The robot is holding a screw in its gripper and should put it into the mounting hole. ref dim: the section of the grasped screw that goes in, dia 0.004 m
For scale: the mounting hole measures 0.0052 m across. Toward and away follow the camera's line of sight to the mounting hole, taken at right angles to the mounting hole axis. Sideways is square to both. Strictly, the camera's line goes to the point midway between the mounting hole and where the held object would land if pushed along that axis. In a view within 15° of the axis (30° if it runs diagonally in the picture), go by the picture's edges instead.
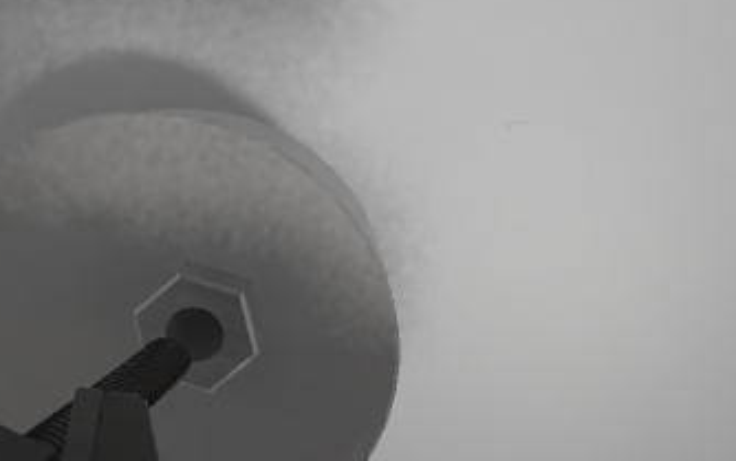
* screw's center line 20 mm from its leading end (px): [57, 449]
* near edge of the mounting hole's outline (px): [210, 312]
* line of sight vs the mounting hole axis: 17°
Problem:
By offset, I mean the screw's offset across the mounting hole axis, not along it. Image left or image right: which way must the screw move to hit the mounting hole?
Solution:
Image right
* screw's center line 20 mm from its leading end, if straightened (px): [106, 441]
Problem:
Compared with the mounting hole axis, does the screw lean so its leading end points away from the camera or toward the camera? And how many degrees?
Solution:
toward, 7°
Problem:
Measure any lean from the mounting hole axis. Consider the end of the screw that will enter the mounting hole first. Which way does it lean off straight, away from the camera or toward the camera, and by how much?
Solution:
Toward the camera, 7°
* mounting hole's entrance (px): [194, 334]
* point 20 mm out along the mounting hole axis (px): [147, 402]
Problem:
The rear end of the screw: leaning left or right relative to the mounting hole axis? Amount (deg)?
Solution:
left, 6°
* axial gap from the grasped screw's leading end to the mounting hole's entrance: 8.5 mm
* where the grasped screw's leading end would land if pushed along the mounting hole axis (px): [186, 333]
